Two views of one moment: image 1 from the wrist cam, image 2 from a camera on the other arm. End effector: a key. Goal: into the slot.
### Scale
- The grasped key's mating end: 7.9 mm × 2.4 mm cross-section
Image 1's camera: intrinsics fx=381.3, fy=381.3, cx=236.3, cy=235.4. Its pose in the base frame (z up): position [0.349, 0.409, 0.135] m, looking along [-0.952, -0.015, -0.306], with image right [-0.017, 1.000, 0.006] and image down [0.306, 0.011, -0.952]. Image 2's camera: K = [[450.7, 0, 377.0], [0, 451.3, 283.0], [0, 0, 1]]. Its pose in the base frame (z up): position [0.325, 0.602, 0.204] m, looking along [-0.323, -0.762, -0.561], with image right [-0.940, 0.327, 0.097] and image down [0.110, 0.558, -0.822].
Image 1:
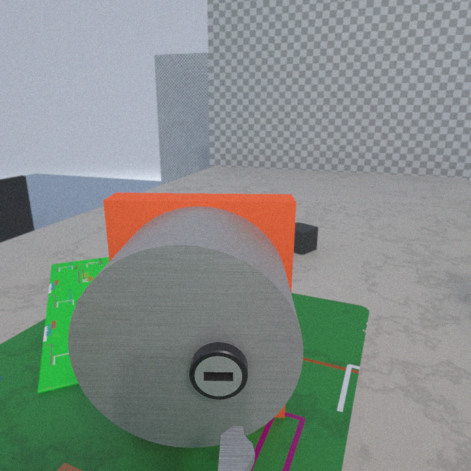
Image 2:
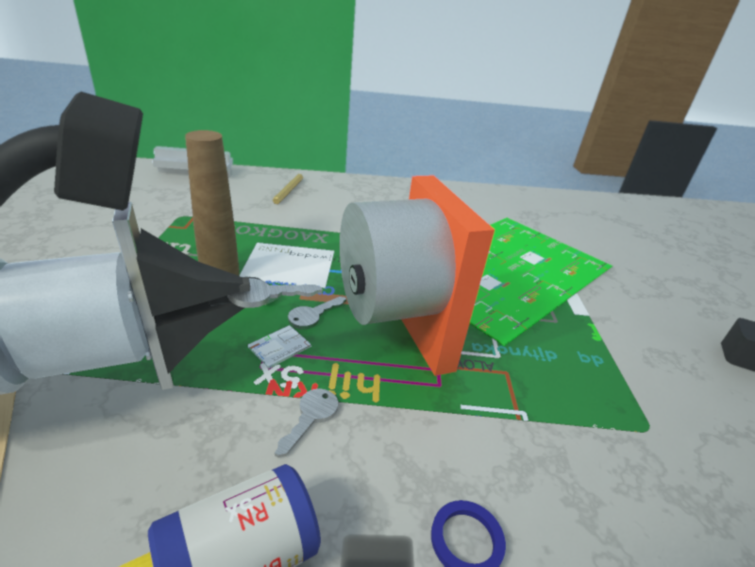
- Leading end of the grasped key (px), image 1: (237, 430)
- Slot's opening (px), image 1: (218, 376)
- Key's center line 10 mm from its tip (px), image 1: (237, 462)
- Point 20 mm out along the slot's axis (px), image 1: (213, 430)
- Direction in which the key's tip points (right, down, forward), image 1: [0.02, -0.21, 0.98]
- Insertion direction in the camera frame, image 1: [0.02, -0.31, 0.95]
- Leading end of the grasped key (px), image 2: (321, 290)
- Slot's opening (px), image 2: (353, 279)
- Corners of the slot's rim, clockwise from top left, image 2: (351, 273), (355, 281), (355, 286), (350, 278)
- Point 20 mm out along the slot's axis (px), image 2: (318, 283)
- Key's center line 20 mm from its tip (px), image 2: (284, 291)
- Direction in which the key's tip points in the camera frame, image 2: [0.93, -0.02, 0.37]
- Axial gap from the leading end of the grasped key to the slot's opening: 19.6 mm
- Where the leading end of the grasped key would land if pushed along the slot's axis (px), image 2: (356, 286)
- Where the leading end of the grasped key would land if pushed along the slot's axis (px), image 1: (238, 377)

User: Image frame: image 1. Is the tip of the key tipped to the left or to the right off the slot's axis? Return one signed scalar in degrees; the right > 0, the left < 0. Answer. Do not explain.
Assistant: 1

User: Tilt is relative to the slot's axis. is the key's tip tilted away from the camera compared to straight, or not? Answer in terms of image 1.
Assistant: yes

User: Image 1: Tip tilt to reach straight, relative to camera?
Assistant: 6° toward the camera.

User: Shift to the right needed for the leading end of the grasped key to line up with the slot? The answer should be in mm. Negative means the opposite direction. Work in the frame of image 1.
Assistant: -6.0
